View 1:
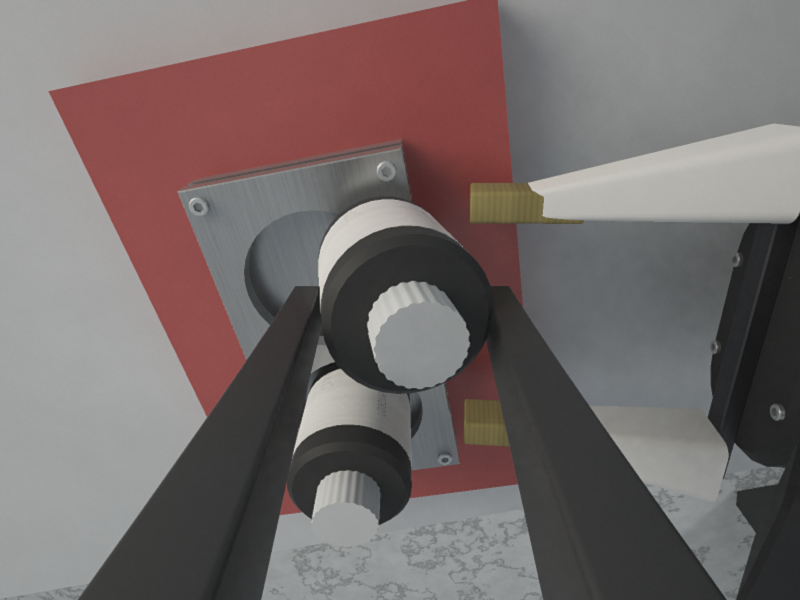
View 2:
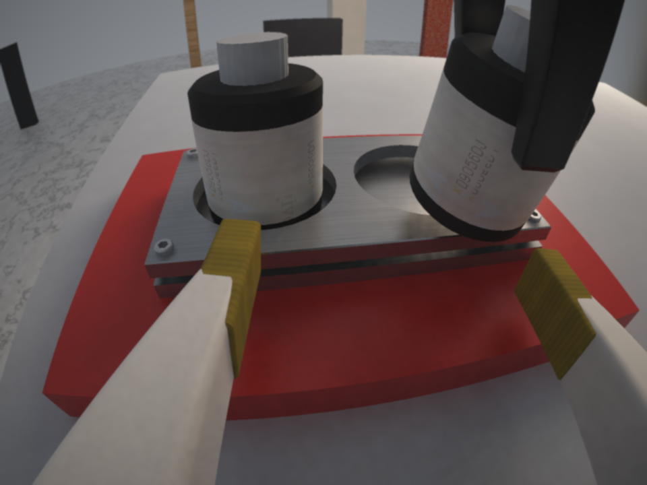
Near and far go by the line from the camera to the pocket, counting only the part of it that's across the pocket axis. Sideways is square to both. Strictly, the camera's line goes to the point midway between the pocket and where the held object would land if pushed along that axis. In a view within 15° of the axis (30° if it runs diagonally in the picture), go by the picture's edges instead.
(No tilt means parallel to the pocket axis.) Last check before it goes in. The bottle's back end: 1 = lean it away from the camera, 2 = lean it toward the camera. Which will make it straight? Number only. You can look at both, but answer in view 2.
1

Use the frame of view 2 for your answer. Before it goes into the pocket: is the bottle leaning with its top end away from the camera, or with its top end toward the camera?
toward

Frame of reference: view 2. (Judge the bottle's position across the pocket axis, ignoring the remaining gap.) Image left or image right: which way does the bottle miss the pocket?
Image right

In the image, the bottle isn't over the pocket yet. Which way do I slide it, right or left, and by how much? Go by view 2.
Left, 17.7 mm

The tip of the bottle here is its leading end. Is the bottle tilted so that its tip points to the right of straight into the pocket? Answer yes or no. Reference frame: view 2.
no

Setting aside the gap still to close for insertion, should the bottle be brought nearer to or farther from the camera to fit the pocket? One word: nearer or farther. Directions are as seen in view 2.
farther
